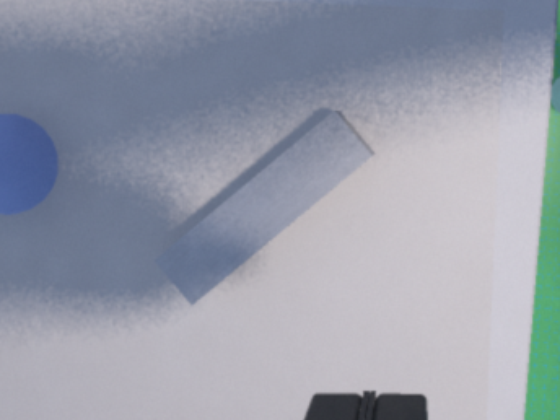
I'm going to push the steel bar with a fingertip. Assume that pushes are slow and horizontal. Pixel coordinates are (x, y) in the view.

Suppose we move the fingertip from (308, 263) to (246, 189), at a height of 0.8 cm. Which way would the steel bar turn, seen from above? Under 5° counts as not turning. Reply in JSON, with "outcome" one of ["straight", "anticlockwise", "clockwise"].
{"outcome": "clockwise"}
